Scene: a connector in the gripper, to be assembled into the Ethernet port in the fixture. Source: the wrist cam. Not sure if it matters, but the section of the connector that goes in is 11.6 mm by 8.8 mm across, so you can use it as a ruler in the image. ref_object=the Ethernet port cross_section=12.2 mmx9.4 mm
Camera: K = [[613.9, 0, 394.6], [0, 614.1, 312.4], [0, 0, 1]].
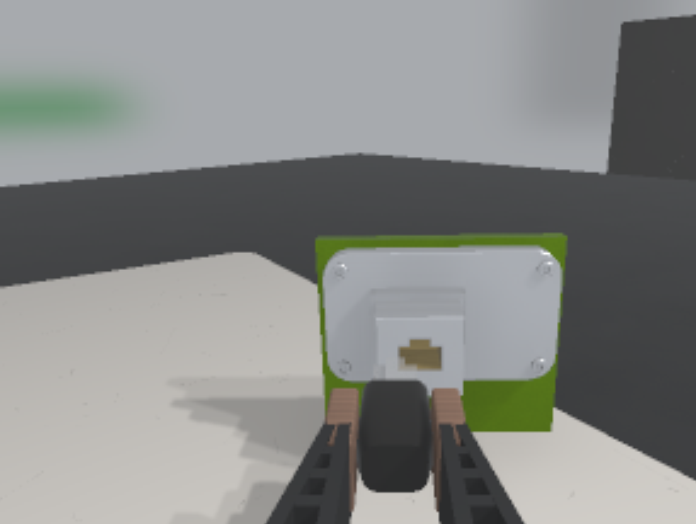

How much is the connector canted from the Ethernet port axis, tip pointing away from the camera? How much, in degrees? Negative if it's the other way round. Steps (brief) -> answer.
If it were straight, the connector would be seen about 25° from end-on
It's seen about 26° from end-on
Its rear end leans 26 - 25 = 1° away from the camera, so its tip points towards the camera
Answer: -1

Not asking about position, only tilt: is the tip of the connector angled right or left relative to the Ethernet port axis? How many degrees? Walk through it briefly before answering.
Tip at [395, 376]
30 mm back along its center line: [395, 433]
If it were straight, that would be at [395, 433]
The difference has a component of 0.3 px left
At about 4.41 px/mm, that's 0.3 / 4.41 = 0.1 mm
Its rear end leans asin(0.1 / 30) = 0° that way
Answer: 0°
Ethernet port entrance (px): [420, 358]
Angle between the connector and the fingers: 0°
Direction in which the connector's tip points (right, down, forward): [0.00, -0.34, 0.94]
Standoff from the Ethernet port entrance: 11.3 mm
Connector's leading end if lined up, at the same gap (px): [421, 375]
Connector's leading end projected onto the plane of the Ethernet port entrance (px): [395, 359]
